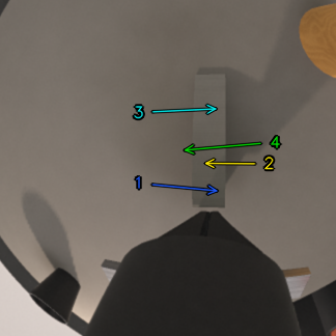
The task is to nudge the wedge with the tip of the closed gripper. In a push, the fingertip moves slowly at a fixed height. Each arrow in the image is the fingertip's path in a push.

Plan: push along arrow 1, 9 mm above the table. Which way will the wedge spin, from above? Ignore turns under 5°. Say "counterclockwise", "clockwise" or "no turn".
counterclockwise
